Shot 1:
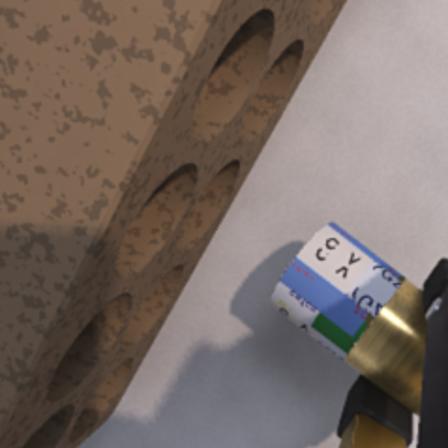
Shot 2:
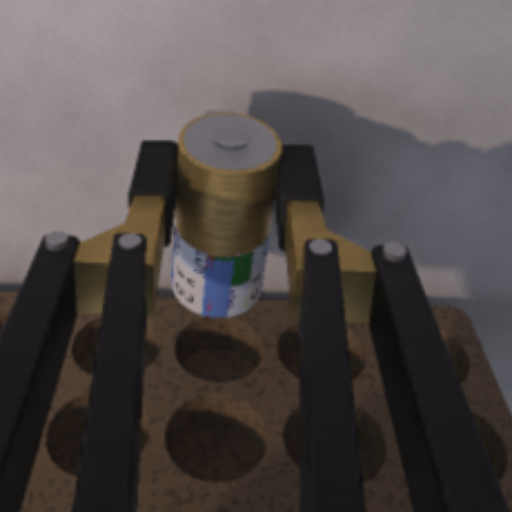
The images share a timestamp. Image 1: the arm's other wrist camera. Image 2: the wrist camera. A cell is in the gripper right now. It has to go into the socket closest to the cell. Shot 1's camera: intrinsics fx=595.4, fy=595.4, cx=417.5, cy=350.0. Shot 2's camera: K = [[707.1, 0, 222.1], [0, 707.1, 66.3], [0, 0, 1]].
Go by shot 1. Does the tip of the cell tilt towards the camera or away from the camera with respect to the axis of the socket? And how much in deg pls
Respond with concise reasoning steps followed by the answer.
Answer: If it were straight, the cell would be seen about 87° from end-on
It's seen about 80° from end-on
Its tail end leans 87 - 80 = 7° towards the camera, so its tip points away from the camera
Answer: away, 7°

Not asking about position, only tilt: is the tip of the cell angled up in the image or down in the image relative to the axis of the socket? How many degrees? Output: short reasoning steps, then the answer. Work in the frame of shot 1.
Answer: Tip at [301, 263]
30 mm back along its center line: [397, 336]
If it were straight, that would be at [401, 327]
The difference has a component of 9.6 px down in the image
At about 3.91 px/mm, that's 9.6 / 3.91 = 2.5 mm
Its tail end leans asin(2.5 / 30) = 5° that way, so its tip points up in the image
Answer: up, 5°
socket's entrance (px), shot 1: [209, 206]
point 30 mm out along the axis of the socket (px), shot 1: [314, 274]
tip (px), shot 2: [216, 281]
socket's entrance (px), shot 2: [218, 347]
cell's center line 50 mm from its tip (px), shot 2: [230, 140]
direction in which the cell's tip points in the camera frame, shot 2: [-0.07, 0.86, 0.50]
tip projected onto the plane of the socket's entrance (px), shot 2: [214, 351]
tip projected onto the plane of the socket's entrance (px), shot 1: [209, 203]

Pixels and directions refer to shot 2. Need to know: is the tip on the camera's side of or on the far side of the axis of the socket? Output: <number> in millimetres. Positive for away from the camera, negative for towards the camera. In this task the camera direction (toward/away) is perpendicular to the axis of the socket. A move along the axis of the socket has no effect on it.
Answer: -1.7

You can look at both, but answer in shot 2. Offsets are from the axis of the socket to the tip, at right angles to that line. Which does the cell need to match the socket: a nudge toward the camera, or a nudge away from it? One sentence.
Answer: It needs a nudge away from the camera.
